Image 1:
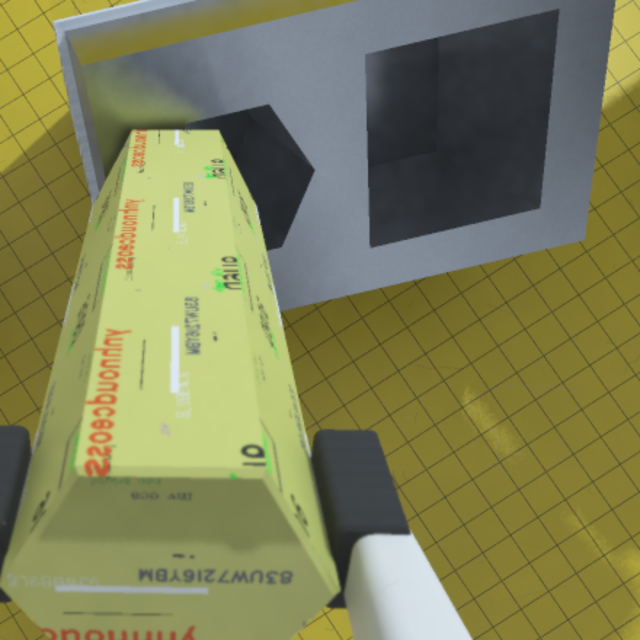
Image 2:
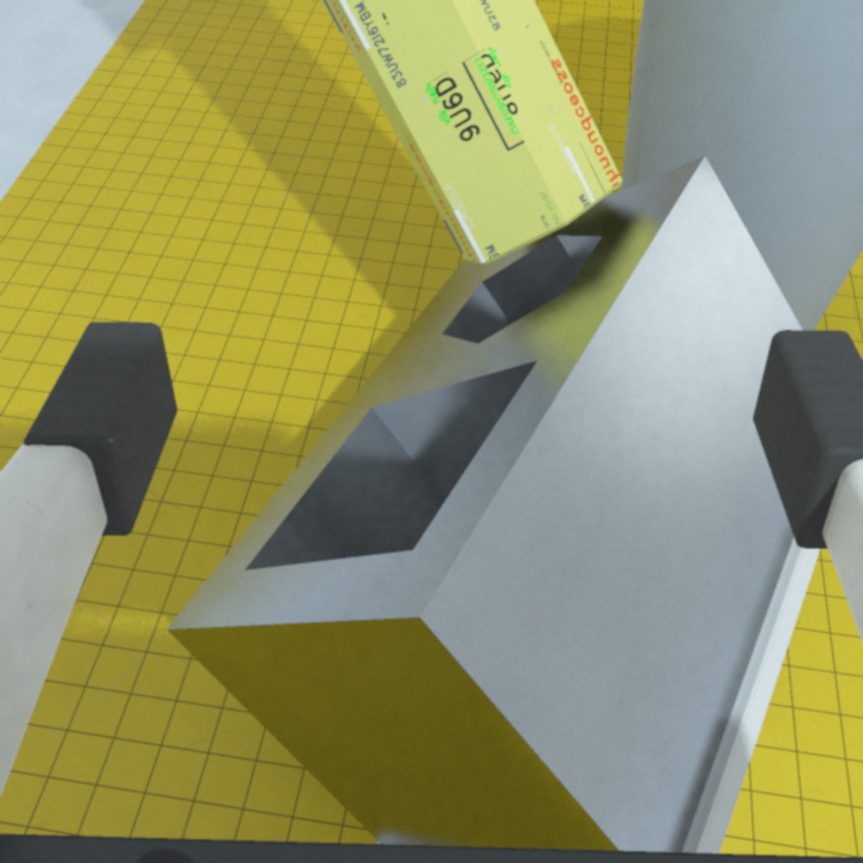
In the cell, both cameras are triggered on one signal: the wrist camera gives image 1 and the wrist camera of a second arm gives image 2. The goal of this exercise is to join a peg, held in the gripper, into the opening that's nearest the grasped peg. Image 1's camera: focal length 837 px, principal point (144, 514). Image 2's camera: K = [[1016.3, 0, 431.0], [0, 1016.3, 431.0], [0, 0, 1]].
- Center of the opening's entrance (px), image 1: (236, 188)
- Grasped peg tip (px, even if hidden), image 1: (174, 205)
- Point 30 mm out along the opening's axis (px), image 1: (266, 223)
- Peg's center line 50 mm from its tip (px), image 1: (173, 287)
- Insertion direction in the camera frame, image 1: [-0.13, -0.58, 0.81]
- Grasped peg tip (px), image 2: (542, 224)
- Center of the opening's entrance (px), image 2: (519, 286)
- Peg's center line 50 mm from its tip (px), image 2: (433, 15)
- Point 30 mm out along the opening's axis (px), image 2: (441, 171)
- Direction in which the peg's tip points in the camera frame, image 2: [0.49, 0.84, 0.25]
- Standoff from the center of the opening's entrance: 5.0 mm
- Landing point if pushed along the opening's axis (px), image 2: (553, 242)
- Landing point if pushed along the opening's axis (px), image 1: (171, 199)
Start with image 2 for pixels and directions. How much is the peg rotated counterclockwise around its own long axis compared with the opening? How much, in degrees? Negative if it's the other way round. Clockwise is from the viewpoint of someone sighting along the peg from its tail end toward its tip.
-10
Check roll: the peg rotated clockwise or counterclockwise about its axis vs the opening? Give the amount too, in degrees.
Clockwise, 10°
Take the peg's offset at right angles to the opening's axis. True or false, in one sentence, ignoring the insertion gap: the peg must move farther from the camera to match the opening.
False, it must not move farther from the camera.
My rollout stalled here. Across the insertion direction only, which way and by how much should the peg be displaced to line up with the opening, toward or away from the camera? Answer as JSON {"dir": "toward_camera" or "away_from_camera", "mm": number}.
{"dir": "toward_camera", "mm": 12.4}
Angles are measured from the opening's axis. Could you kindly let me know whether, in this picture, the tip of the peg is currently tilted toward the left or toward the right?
The tip is tilted toward the left.
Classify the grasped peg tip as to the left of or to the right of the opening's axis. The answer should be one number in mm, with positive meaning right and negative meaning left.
11.5
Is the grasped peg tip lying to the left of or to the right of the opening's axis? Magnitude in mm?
Right, 11.5 mm
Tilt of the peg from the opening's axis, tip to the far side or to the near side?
Near side
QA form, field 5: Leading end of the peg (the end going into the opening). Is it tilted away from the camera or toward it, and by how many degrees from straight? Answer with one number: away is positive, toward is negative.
-8°
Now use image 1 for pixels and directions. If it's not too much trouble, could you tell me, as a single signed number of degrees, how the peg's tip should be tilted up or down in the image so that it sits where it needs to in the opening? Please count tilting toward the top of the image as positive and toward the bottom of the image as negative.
-3°
